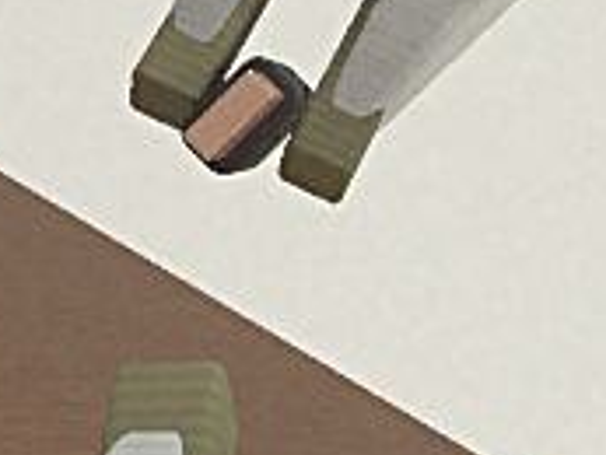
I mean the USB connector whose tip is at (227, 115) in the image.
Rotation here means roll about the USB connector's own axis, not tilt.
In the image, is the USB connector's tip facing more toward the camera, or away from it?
Toward
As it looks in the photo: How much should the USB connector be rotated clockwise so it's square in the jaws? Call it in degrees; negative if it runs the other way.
-20
